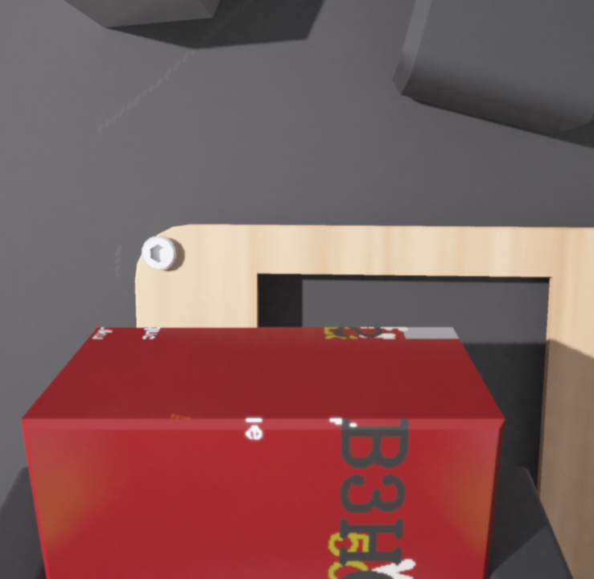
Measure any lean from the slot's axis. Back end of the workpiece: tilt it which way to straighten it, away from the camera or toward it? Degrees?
Toward the camera, 10°

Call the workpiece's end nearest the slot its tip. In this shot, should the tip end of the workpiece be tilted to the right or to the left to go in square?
It should be tilted to the right.

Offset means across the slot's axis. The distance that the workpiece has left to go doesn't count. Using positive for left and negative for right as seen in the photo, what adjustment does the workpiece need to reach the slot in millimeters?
-22.2 mm

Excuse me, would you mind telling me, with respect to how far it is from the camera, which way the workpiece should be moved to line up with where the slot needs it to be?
Nearer the camera

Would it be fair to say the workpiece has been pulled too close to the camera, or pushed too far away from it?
pushed

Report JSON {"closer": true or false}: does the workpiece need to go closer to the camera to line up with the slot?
{"closer": true}
